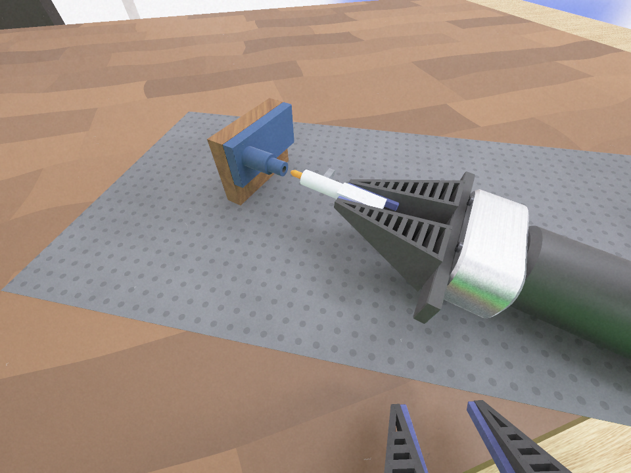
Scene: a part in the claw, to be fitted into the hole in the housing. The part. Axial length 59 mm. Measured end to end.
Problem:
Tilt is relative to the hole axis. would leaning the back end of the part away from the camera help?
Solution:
no
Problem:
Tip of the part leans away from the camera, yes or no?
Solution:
No
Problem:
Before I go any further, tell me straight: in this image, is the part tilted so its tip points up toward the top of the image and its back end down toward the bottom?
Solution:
Yes
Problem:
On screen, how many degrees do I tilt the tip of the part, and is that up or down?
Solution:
2°, down
